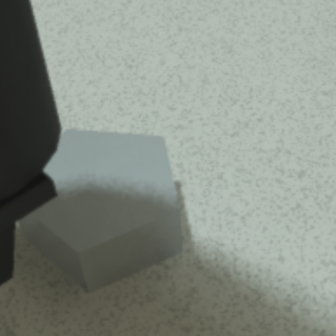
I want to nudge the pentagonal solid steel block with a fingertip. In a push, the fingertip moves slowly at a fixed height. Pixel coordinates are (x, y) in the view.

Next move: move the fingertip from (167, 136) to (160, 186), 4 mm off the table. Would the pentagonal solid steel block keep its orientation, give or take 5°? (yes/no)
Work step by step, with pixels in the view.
In the view, it goes mostly down.
The center of mass is at (104, 204). Projected to the push's height, it's at (106, 216).
The push's line passes right of the center of mass.
Pushing down, right of the center of mass, turns it clockwise.
Answer: no
